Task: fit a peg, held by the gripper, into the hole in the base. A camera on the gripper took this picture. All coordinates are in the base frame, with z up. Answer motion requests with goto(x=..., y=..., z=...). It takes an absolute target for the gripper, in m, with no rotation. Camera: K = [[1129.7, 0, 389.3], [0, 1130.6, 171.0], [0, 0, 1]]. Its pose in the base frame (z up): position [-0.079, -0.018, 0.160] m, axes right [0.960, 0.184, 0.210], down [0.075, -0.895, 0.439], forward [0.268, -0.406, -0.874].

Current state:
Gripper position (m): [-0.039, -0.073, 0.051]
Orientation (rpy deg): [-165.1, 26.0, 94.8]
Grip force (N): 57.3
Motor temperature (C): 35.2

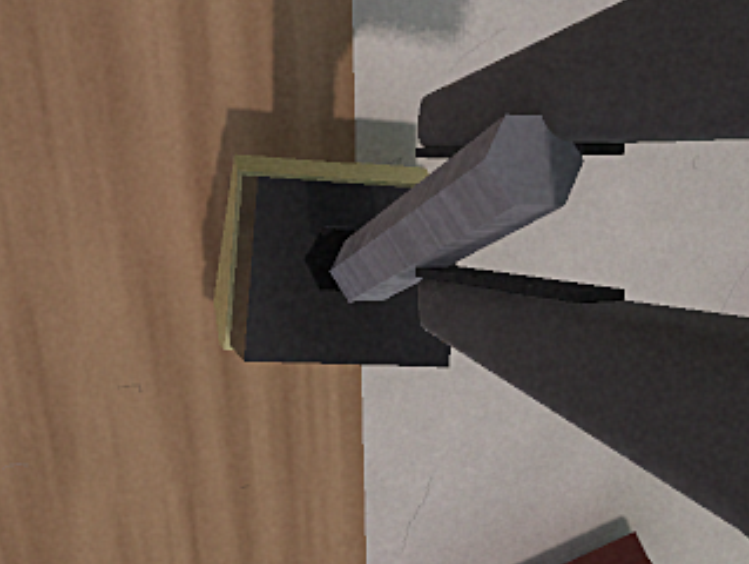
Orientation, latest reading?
[-165.1, 26.0, 94.8]

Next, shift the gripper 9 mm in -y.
goto(x=-0.039, y=-0.082, z=0.051)
